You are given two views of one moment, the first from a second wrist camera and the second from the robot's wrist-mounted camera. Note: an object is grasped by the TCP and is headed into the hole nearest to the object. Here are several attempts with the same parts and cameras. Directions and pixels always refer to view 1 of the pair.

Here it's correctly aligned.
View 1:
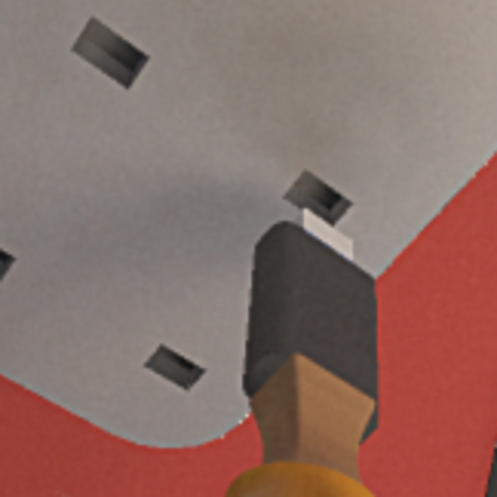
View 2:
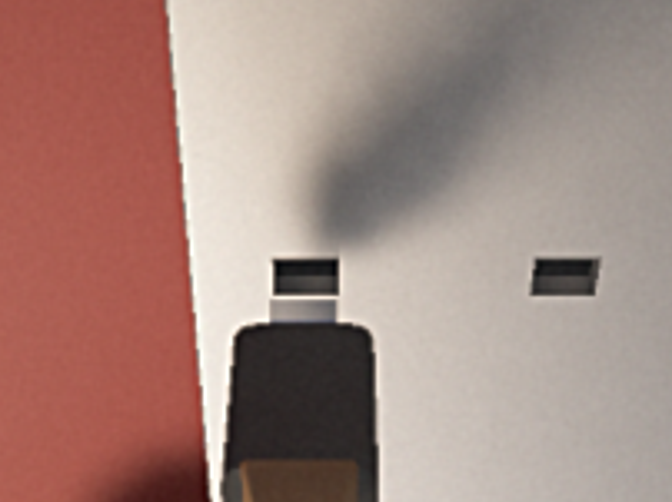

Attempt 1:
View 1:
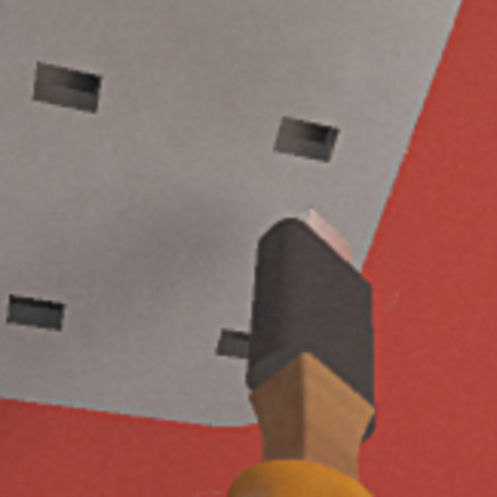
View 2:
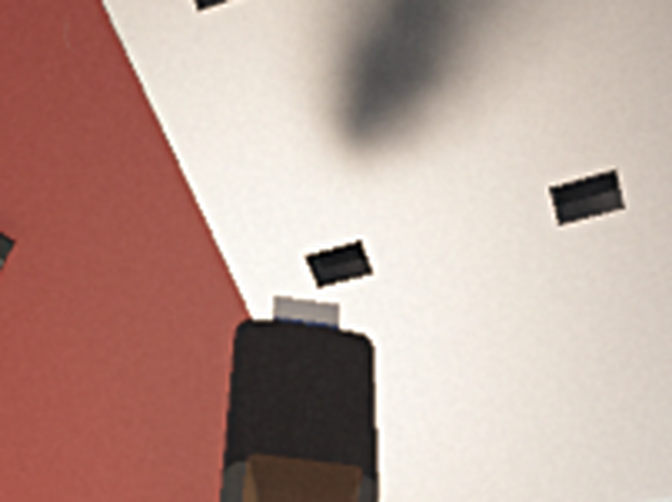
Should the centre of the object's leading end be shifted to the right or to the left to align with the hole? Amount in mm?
1 mm right
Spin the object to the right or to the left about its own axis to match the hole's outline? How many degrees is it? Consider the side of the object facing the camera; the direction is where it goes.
30° left
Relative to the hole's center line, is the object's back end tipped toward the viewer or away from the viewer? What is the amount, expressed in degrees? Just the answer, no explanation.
4° toward

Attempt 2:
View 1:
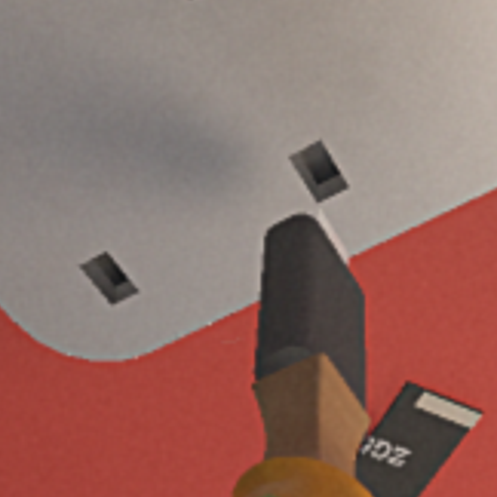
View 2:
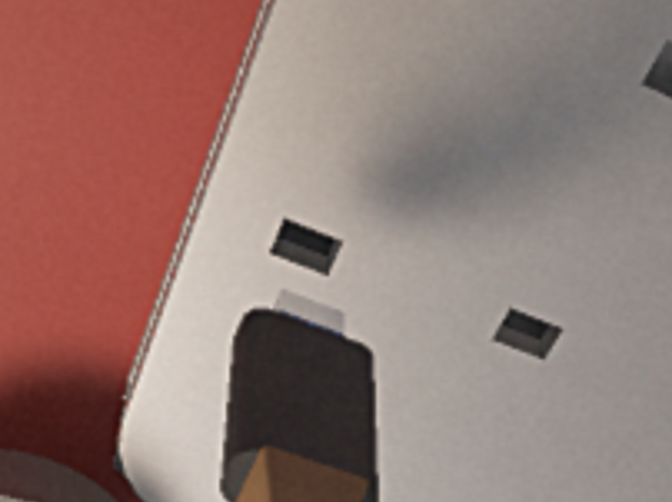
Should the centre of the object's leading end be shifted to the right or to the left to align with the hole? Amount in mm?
0 mm
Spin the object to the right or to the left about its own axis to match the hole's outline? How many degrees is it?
0°
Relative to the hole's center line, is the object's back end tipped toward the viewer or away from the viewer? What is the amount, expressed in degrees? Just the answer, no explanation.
0°
